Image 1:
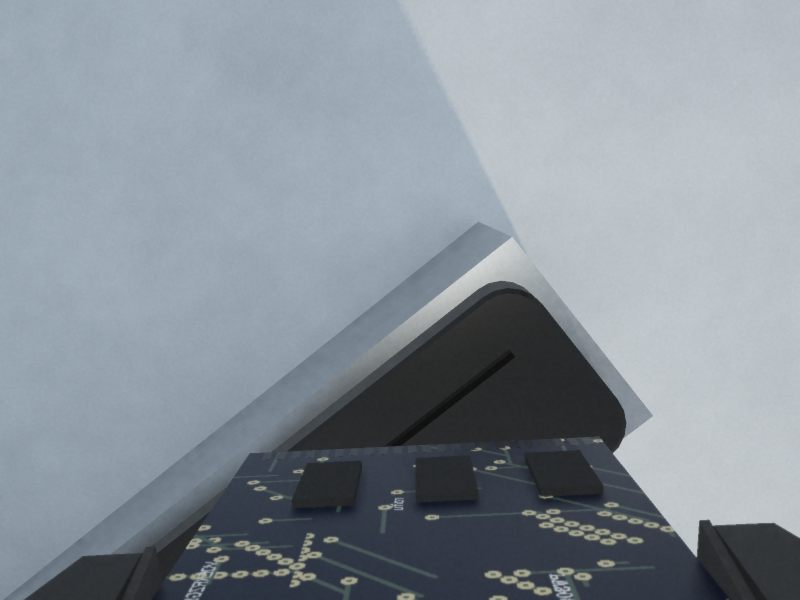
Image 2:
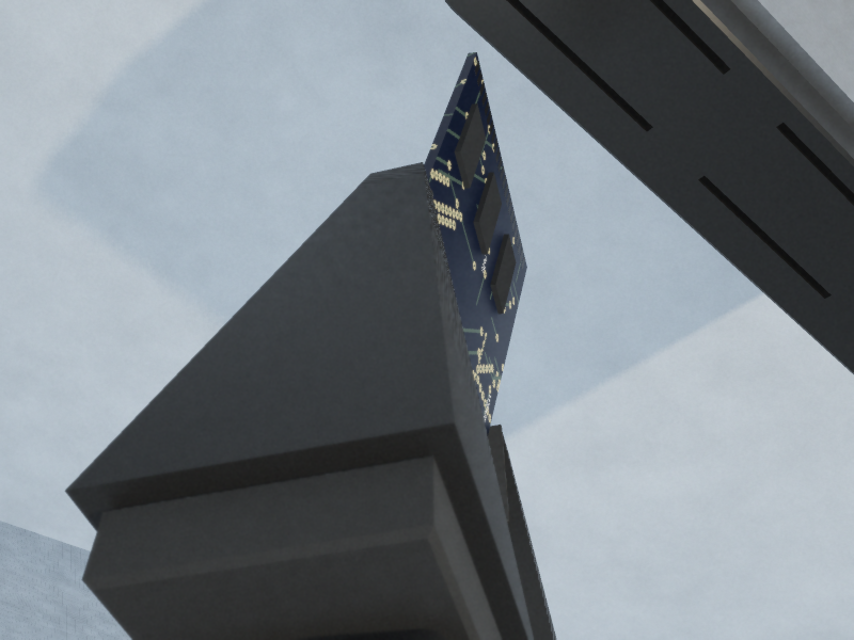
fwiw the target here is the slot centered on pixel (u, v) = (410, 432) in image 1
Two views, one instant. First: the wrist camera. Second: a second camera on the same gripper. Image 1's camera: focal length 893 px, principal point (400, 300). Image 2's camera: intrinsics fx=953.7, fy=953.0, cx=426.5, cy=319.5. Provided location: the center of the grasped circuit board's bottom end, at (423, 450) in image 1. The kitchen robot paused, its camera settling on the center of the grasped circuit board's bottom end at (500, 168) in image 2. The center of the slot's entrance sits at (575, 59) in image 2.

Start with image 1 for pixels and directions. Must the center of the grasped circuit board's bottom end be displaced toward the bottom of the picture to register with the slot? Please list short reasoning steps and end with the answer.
Leading end at (423, 450), slot at (410, 432)
Gap along the axis ≈ 44.7 mm
Pushed straight in, it lands at (423, 383)
Its miss has a component of 48.4 px toward the top of the picture
Scale that way ≈ 5.15 px/mm
Offset = 48.4 / 5.15 = 9.4 mm
Answer: yes

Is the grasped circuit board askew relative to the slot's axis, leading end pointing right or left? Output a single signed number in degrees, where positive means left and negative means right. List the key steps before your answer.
Leading end at (423, 450)
30 mm back along its center line: (426, 526)
If it were straight, that would be at (424, 529)
The difference has a component of 2.5 px right
At about 9.39 px/mm, that's 2.5 / 9.39 = 0.3 mm
Its rear end leans asin(0.3 / 30) = 1° that way, so its leading end points left
Answer: +1

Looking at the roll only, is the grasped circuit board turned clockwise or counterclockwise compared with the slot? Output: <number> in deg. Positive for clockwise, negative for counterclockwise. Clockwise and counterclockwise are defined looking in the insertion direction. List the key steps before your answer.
Across its leading end, its midline runs from (253, 458) to (595, 441)
Matched to the slot, that would run from (292, 552) to (559, 344)
So it's rolled about 36° clockwise
Answer: +36
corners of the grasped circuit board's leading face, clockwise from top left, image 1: (253, 452), (595, 436), (595, 447), (254, 463)
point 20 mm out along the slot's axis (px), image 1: (408, 463)
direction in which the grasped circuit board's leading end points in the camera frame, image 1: [0.02, -0.10, 0.99]
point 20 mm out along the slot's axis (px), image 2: (565, 107)
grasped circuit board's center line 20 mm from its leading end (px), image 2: (481, 233)
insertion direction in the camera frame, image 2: [0.21, -0.69, 0.69]
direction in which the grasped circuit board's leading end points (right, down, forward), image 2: [0.22, -0.68, 0.70]
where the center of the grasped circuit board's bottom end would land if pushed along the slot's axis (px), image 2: (531, 52)
